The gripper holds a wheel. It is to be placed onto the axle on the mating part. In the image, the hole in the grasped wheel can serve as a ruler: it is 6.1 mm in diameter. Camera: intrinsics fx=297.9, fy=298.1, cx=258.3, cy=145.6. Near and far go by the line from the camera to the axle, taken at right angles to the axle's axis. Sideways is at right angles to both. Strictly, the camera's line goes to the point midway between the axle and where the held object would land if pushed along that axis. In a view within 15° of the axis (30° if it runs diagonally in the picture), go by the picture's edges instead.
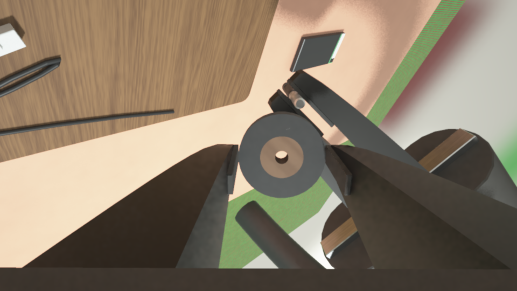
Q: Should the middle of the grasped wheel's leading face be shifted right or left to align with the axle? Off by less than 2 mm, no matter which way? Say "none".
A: right
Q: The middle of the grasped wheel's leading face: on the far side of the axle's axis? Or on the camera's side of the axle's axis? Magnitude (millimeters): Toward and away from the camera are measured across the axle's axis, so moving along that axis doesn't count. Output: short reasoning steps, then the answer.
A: Leading end at (281, 152), axle at (299, 103)
Gap along the axis ≈ 1.7 mm
Pushed straight on, it lands at (280, 150)
Its miss has a component of 36.1 px away from the camera
Scale that way ≈ 2.02 px/mm
Offset = 36.1 / 2.02 = 17.9 mm
Answer: far side, 17.9 mm
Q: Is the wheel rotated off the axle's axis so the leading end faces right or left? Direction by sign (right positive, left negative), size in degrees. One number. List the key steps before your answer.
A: Leading end at (281, 152)
10 mm back along its center line: (281, 157)
If it were straight, that would be at (282, 159)
The difference has a component of 0.2 px left
At about 2.22 px/mm, that's 0.2 / 2.22 = 0.1 mm
Its tail end leans asin(0.1 / 10) = 1° that way, so its leading end points right
Answer: 1
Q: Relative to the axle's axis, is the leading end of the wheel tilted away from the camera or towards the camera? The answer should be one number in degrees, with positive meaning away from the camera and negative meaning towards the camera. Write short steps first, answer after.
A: Leading end at (281, 152)
10 mm back along its center line: (281, 157)
If it were straight, that would be at (282, 159)
The difference has a component of 1.7 px towards the camera
At about 2.08 px/mm, that's 1.7 / 2.08 = 0.8 mm
Its tail end leans asin(0.8 / 10) = 5° that way, so its leading end points away from the camera
Answer: 5
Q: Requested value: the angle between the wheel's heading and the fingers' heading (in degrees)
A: 5 degrees
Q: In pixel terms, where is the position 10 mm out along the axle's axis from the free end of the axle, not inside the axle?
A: (303, 107)
